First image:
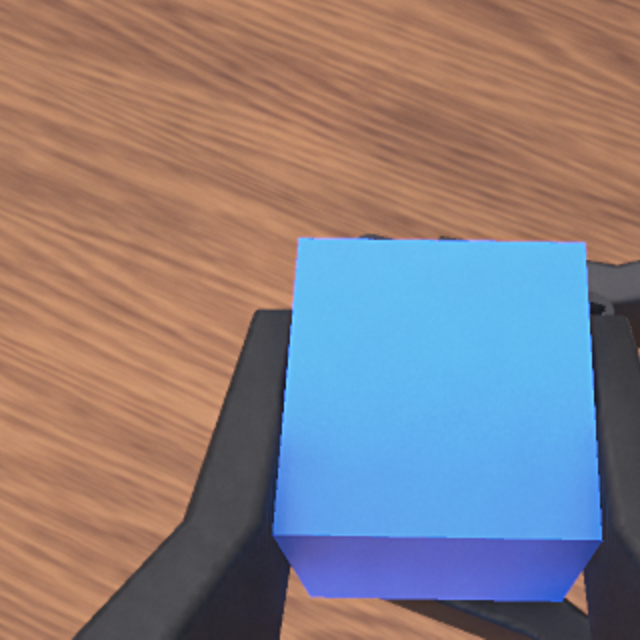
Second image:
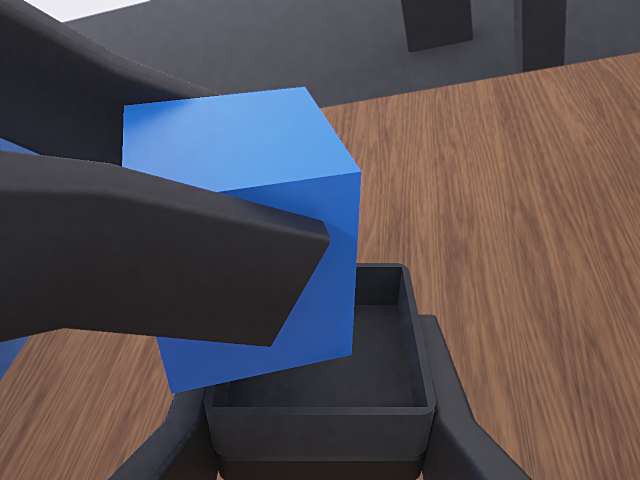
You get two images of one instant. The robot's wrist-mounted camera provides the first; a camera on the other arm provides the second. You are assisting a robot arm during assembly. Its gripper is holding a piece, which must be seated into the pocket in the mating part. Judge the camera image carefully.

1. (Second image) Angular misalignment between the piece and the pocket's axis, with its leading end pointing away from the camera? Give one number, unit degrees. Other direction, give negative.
0.0
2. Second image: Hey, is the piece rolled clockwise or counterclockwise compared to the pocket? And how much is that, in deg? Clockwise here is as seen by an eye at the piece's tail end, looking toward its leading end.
15.4° counterclockwise
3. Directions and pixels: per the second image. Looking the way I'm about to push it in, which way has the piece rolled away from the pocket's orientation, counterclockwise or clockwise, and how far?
Counterclockwise, 15.4°.
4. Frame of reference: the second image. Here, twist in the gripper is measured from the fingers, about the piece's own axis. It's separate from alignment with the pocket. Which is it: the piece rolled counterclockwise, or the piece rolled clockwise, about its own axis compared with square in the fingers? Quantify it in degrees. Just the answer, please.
0.0°
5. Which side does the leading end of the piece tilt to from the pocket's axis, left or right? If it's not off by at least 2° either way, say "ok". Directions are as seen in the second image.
ok
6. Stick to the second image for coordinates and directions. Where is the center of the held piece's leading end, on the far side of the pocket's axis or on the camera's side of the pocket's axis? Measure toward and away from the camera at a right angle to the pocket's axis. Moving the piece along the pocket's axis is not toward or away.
Camera's side
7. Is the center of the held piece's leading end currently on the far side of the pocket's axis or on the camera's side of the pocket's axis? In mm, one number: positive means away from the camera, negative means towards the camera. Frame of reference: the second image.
-1
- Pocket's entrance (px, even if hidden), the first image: (448, 389)
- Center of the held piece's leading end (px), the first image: (438, 472)
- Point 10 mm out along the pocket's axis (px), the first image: (449, 365)
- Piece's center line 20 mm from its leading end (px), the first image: (439, 428)
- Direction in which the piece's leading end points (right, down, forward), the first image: [-0.01, 0.51, 0.86]
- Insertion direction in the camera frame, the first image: [-0.01, 0.51, 0.86]
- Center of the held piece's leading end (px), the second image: (249, 311)
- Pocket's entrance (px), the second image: (320, 327)
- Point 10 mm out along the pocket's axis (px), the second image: (320, 291)
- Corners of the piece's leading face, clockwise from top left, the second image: (163, 274), (307, 249), (351, 354), (171, 394)
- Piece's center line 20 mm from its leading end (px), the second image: (240, 227)
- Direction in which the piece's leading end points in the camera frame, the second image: [0.00, 0.80, 0.61]
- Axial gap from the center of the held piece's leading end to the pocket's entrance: 7 mm
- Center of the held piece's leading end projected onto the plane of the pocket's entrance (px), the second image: (252, 336)
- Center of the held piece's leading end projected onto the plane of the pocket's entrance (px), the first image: (438, 486)
